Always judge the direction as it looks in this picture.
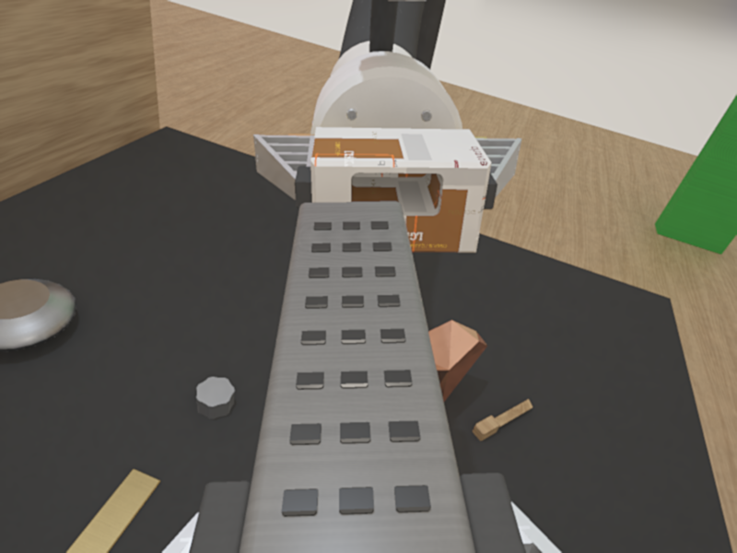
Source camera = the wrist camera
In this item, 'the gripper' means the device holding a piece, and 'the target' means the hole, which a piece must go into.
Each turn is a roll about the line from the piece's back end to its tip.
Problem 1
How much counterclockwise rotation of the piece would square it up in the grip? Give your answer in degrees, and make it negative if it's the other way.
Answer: 0
